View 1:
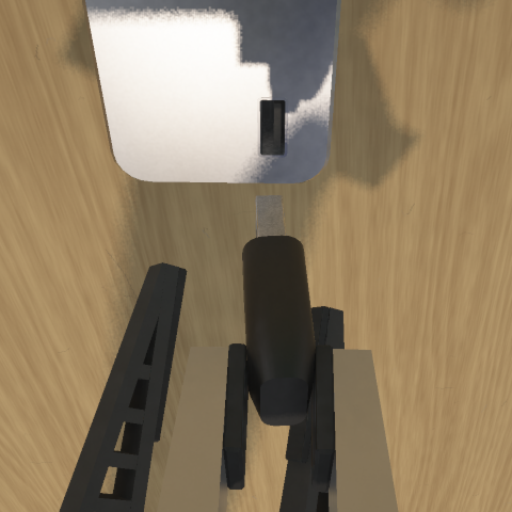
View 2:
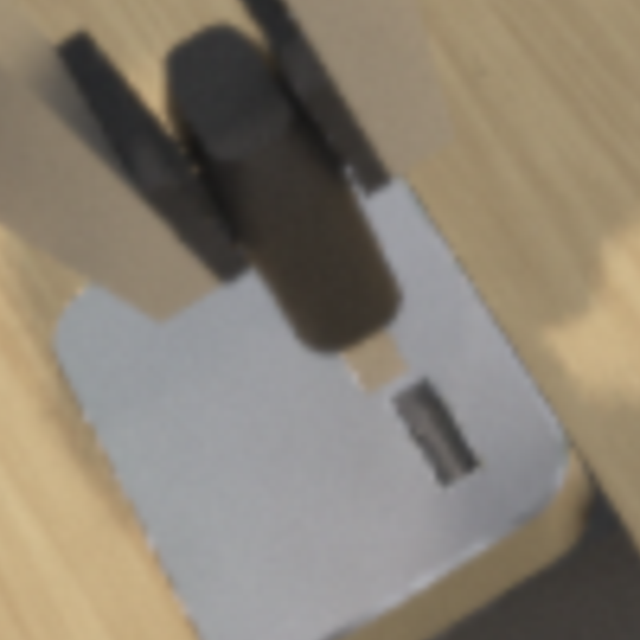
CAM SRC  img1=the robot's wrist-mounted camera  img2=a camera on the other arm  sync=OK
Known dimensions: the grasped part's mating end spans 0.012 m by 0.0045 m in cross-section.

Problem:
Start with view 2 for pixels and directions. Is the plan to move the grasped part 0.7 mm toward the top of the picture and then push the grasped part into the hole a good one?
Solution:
No. Swing the grasped part's rear end 4 degrees to the left and 2 degrees toward the bottom of the picture, pivoting on its tip. Then make that move, and push it straight in.
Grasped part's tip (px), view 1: (268, 222)
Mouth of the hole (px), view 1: (272, 128)
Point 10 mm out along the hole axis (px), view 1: (271, 161)
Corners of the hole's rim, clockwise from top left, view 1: (259, 99), (285, 100), (284, 155), (260, 154)
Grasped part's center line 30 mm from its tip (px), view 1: (280, 359)
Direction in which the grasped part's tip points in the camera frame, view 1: [-0.06, -0.79, 0.61]
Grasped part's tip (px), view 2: (358, 334)
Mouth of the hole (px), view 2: (435, 432)
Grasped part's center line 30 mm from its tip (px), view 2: (259, 151)
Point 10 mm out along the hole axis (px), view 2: (406, 394)
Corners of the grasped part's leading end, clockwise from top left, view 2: (307, 297), (350, 273), (410, 372), (366, 397)
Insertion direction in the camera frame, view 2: [0.19, 0.30, 0.94]
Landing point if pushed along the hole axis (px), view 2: (437, 438)
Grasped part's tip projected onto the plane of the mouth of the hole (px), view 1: (271, 131)

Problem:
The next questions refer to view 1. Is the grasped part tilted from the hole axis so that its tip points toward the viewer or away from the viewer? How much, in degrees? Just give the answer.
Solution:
0 degrees
